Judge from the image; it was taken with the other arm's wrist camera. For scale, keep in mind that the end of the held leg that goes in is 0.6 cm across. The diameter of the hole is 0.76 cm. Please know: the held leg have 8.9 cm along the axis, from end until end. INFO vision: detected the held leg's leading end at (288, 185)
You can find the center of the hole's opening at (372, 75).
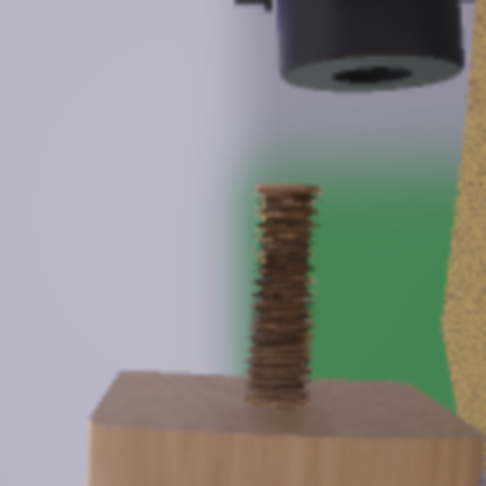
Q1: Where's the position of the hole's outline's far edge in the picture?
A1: (370, 83)
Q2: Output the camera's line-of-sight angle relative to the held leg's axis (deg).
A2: 86°
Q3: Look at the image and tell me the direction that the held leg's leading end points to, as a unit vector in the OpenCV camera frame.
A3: [0.05, -1.00, 0.04]
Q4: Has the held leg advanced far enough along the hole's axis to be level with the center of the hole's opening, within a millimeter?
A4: No
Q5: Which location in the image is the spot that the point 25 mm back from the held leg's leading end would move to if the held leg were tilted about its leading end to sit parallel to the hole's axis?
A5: (296, 475)
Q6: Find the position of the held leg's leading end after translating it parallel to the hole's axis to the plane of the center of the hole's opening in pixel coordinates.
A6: (284, 66)
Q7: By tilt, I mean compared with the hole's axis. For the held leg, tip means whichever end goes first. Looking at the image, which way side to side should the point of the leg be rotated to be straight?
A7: Left
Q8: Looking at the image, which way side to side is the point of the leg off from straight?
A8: Right
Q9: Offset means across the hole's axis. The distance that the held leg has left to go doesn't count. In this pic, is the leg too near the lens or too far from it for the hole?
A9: Too near
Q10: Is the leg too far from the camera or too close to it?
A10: Too close to the camera, by 5.7 mm.
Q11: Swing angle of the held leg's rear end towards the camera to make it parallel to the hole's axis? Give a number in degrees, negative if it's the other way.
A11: 1
